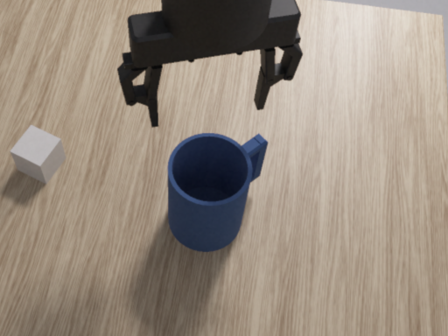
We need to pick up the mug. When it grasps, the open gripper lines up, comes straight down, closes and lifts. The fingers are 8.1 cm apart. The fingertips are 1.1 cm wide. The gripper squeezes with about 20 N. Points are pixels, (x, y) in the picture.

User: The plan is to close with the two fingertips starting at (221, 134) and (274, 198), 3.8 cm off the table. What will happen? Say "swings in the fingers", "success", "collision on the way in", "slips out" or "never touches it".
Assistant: success
